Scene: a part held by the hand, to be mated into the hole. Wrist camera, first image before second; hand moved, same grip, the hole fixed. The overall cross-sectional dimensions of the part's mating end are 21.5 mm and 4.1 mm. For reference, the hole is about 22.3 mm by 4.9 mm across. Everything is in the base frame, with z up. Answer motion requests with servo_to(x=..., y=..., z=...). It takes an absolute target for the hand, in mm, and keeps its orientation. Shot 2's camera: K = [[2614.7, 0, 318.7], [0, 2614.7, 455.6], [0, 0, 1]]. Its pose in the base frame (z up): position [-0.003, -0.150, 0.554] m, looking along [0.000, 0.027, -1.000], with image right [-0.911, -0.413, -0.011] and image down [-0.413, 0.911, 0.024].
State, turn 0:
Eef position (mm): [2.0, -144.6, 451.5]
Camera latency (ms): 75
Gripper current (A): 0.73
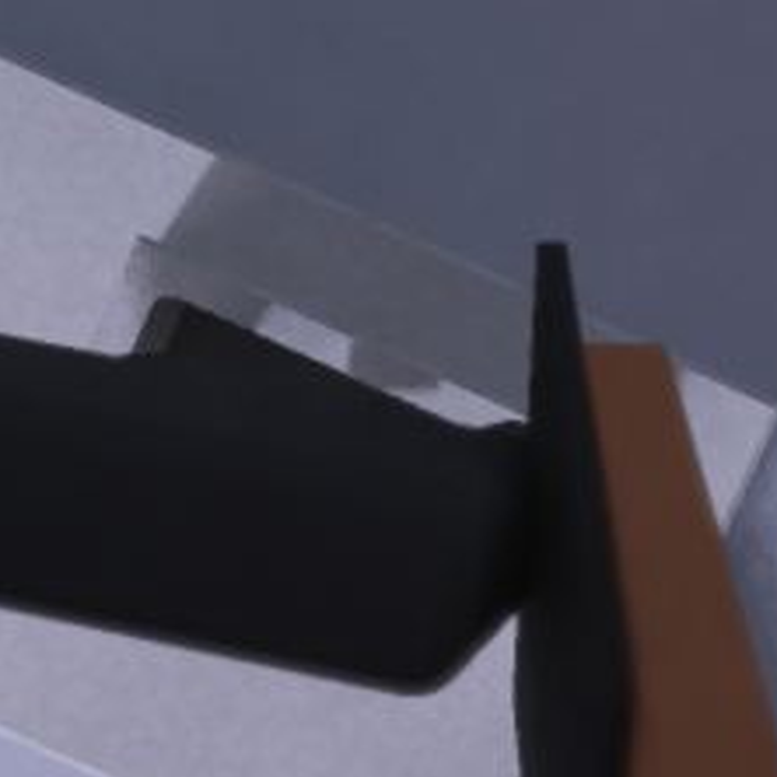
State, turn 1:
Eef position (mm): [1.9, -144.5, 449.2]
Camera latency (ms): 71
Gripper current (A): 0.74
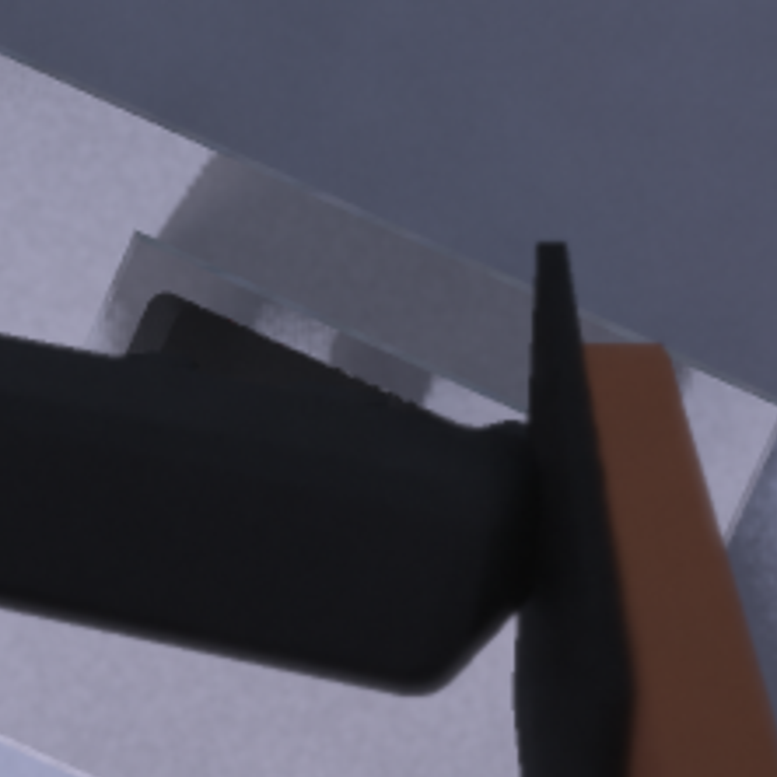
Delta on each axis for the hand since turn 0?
[-0.1, 0.1, -2.3]

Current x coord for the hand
1.9 mm
